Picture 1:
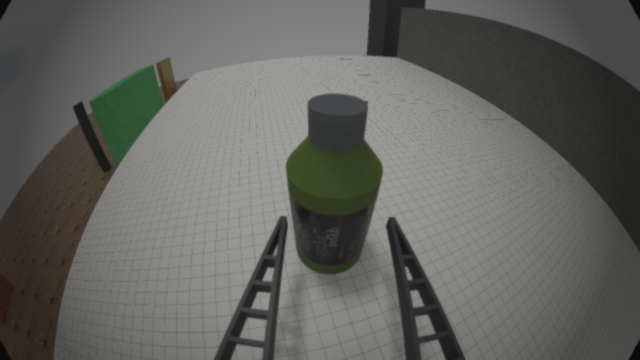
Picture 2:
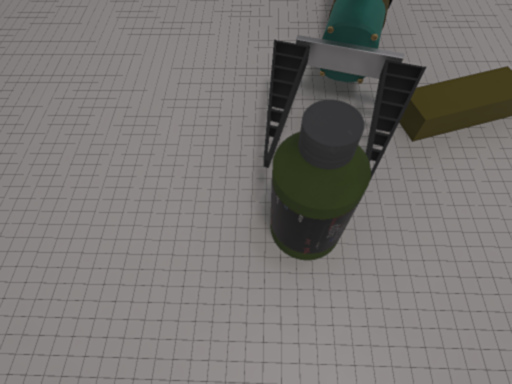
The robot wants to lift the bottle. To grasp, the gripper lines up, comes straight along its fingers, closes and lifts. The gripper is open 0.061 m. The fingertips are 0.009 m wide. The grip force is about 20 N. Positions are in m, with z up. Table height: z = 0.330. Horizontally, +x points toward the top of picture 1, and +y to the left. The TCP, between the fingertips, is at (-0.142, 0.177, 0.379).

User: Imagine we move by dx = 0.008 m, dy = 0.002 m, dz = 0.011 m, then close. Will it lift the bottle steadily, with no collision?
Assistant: Yes

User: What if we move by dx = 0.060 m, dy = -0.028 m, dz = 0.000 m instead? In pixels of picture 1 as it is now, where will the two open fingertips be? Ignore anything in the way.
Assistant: (330, 161) and (402, 163)

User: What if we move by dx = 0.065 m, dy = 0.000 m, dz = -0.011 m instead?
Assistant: (296, 167) and (368, 169)

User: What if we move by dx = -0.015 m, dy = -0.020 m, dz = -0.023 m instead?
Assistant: (320, 260) and (410, 257)

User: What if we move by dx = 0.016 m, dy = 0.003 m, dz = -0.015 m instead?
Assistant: (287, 216) and (373, 217)
